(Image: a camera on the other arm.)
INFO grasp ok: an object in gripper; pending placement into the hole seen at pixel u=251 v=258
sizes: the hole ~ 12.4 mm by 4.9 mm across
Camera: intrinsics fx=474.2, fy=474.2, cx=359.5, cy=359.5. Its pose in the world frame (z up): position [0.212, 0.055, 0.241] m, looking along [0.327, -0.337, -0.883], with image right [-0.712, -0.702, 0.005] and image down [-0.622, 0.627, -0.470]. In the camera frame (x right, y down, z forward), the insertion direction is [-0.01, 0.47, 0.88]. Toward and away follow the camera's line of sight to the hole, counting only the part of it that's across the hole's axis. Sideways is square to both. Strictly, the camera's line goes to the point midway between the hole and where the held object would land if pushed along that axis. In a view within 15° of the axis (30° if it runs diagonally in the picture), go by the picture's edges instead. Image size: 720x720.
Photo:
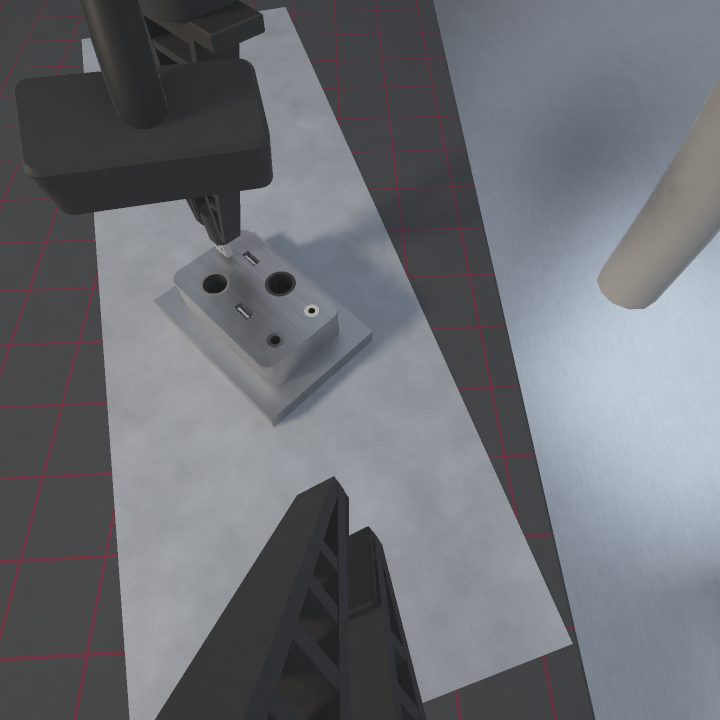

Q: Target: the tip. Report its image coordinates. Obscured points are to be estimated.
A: x=224, y=251
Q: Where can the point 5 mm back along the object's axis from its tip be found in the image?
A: x=222, y=246
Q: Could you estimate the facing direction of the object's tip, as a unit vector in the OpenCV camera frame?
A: [0.00, 0.48, 0.88]
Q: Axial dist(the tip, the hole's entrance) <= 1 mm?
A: no
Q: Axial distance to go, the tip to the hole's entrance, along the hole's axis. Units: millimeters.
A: 3.1 mm
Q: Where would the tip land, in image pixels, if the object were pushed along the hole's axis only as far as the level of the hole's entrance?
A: x=225, y=254
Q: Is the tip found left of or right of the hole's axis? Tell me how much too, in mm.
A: 14.4 mm left
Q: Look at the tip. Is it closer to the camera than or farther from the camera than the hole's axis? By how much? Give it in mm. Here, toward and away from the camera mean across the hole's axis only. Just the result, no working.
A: 8.5 mm farther
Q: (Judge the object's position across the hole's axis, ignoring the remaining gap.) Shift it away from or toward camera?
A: Toward
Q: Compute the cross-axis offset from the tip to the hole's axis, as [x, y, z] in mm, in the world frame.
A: [-13.7, -9.6, 0.0]
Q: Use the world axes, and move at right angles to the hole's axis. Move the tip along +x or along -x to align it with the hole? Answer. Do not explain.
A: -x
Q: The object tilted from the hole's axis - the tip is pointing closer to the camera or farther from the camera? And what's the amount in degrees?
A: 1° closer
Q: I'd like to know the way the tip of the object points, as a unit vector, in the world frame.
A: [-0.01, 0.00, -1.00]
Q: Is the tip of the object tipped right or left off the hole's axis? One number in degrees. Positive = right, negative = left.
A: 0
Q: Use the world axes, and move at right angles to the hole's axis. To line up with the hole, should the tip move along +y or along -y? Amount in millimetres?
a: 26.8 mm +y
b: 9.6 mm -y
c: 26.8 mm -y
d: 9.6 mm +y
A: b
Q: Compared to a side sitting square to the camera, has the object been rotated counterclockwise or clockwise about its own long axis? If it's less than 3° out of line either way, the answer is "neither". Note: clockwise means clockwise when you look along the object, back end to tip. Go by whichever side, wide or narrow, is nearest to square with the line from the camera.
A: counterclockwise
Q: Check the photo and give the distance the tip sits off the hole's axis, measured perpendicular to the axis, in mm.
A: 16.7
